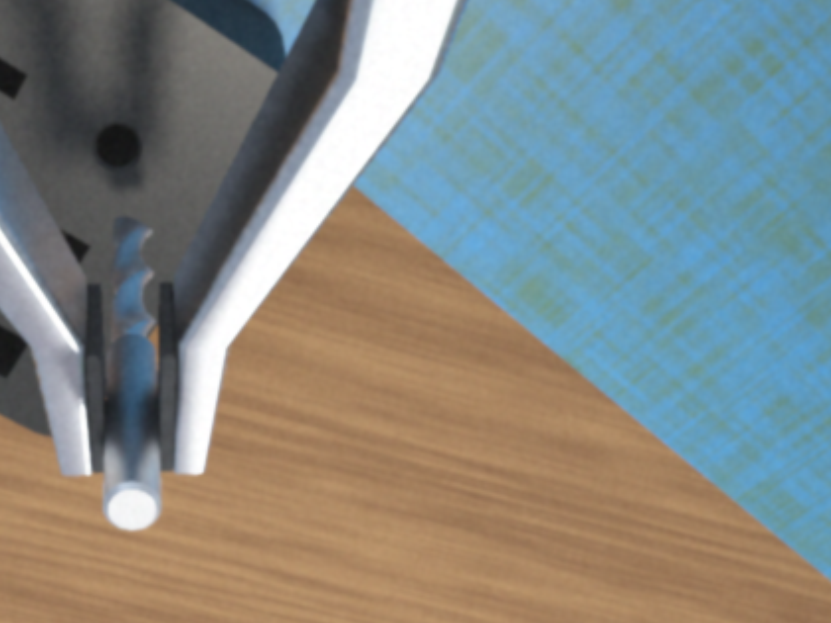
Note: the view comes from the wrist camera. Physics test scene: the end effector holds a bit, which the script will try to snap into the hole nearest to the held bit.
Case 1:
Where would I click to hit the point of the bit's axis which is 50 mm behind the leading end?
x=132, y=351
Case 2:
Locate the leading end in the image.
x=132, y=227
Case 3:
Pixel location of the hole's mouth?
x=117, y=147
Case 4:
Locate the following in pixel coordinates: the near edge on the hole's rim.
x=119, y=126
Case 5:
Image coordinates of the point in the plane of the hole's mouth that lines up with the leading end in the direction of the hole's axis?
x=136, y=187
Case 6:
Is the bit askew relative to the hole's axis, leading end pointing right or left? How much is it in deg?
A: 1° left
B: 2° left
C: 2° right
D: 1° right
B
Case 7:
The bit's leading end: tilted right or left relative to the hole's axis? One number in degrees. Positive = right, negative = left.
-2
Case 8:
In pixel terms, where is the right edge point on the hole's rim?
x=138, y=150
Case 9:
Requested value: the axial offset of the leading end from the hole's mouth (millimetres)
19.2 mm
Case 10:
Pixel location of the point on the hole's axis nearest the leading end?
x=110, y=185
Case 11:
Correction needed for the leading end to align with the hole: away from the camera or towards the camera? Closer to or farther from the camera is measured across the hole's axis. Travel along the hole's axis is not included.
Towards
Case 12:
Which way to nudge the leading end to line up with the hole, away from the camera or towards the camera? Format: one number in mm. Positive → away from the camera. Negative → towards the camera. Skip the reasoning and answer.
-7.4
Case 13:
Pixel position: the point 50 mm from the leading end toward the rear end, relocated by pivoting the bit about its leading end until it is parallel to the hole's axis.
x=116, y=361
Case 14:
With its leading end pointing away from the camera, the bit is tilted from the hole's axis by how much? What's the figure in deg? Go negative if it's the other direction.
2
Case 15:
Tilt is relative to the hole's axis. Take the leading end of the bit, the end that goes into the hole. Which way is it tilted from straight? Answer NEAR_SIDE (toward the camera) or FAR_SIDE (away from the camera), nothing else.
FAR_SIDE
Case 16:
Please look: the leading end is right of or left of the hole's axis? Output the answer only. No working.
Right
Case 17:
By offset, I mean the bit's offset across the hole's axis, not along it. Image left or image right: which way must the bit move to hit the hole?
Image left
